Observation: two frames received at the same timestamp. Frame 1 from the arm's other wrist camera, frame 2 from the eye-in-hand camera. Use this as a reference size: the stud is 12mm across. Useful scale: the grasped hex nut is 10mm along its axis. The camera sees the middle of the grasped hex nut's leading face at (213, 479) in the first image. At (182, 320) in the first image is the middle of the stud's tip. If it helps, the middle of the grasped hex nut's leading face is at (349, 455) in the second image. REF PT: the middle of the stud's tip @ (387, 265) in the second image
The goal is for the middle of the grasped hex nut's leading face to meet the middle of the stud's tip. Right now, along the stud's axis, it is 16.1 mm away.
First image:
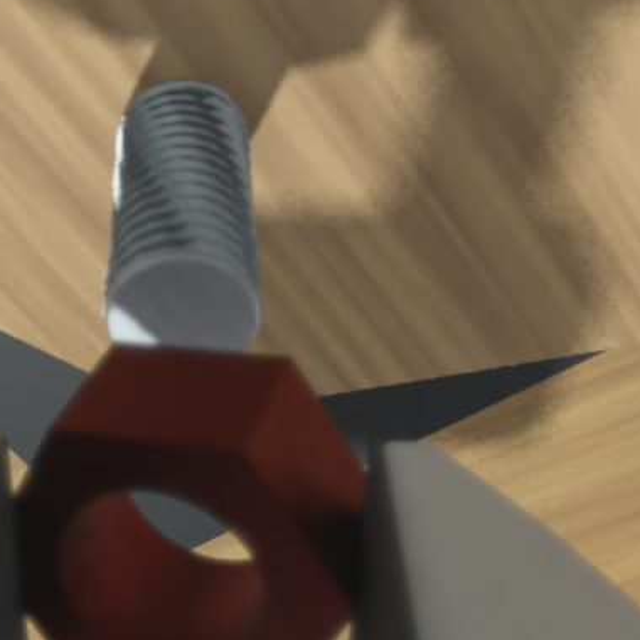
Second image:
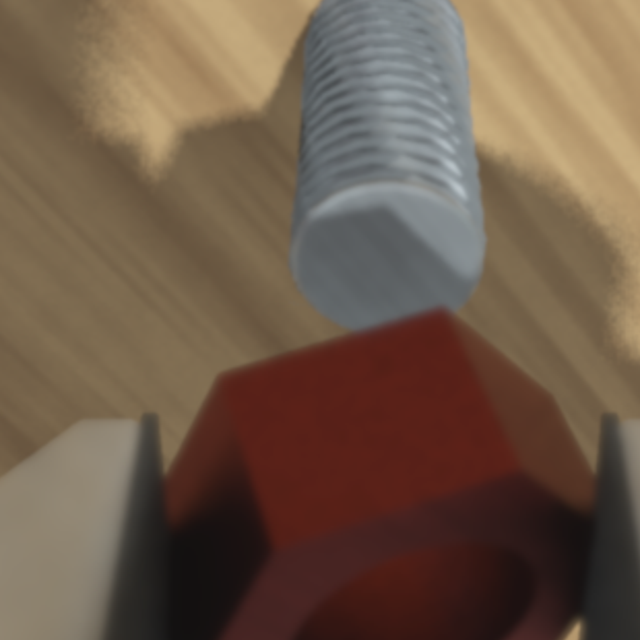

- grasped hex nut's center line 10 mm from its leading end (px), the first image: (161, 581)
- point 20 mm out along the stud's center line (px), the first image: (181, 524)
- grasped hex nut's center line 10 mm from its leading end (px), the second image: (413, 622)
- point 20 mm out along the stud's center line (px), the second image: (389, 515)
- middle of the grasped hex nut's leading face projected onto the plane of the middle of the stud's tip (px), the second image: (353, 262)
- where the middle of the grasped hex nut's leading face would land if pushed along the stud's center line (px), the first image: (209, 321)
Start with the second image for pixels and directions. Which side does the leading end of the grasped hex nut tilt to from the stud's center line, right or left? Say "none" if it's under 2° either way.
left
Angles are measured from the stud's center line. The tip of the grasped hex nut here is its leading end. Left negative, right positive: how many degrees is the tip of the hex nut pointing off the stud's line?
-18°
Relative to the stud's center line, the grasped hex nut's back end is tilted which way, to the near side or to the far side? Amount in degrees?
8° to the far side
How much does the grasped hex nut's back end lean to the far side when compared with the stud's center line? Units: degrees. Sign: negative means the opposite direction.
8
